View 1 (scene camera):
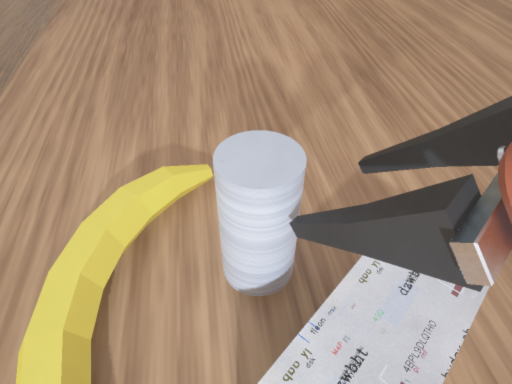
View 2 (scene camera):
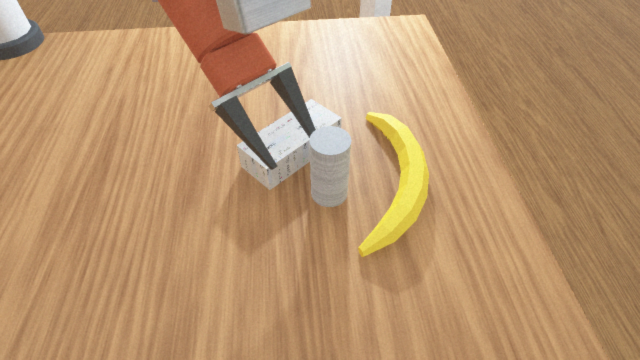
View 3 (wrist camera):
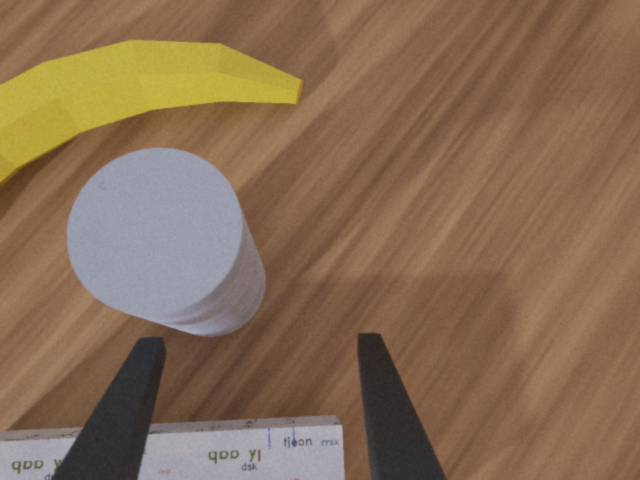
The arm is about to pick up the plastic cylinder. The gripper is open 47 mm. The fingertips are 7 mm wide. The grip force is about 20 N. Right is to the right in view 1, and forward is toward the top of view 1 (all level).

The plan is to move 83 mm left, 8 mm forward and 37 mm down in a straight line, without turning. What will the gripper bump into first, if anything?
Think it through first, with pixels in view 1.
Path of the gripper's tip: (332, 193) to (160, 232)
Height above the table: 54 mm to 18 mm
After 6 mm, a finger hits the plastic cylinder at (282, 220).
Answer: The plastic cylinder
